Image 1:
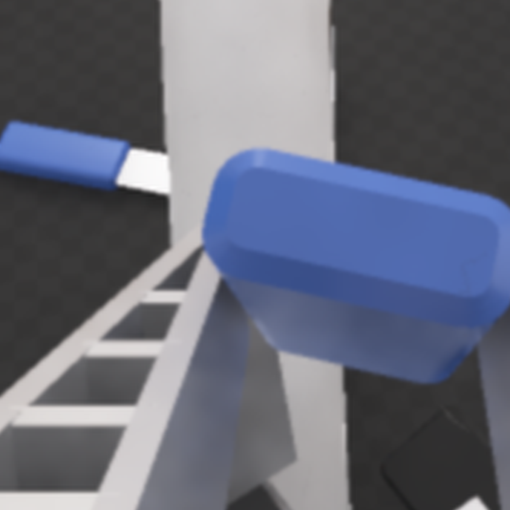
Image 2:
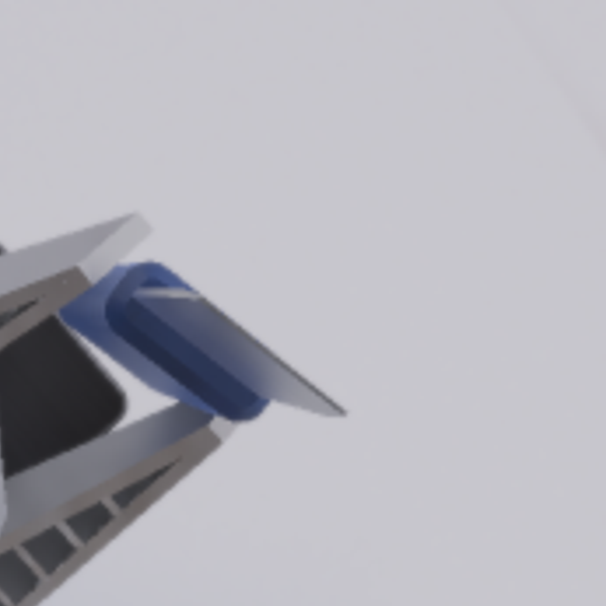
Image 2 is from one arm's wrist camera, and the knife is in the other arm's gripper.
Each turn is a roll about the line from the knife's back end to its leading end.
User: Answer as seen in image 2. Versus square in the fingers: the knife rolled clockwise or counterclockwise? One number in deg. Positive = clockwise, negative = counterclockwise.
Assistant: -13
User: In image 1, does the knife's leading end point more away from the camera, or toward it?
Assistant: Away
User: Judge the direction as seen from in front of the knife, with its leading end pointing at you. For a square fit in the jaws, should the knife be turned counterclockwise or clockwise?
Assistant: Clockwise
